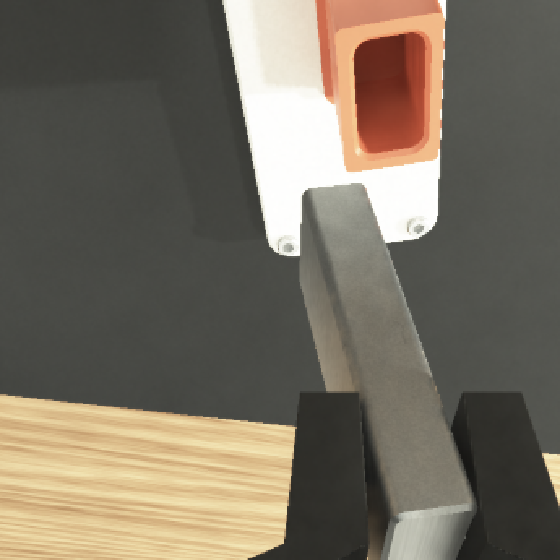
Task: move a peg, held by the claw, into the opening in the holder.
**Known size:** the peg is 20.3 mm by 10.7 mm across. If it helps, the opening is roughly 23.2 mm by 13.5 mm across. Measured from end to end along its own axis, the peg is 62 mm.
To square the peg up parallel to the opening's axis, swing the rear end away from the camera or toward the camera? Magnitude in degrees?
toward, 1.7 degrees

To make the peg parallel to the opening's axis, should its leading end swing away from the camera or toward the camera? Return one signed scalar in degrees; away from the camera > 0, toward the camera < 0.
1.7

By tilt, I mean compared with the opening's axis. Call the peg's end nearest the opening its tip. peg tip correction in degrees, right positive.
5.7

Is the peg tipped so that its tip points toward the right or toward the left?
Its tip points toward the left.

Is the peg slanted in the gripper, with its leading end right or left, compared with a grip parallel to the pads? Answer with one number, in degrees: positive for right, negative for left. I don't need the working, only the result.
-8.9

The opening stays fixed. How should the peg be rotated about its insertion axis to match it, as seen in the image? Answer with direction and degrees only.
counterclockwise 7.7 degrees

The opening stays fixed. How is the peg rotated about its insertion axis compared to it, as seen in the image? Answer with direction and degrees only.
clockwise 7.7 degrees

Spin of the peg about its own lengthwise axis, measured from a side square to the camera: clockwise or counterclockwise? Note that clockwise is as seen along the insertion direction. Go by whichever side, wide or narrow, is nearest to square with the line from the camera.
clockwise
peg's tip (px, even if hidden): (330, 235)
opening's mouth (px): (390, 99)
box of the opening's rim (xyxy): [354, 35, 426, 156]
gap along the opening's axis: 37.5 mm
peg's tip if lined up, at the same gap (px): (419, 223)
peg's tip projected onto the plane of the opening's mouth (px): (314, 111)
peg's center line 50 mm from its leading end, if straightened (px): (363, 479)
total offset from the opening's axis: 15.1 mm
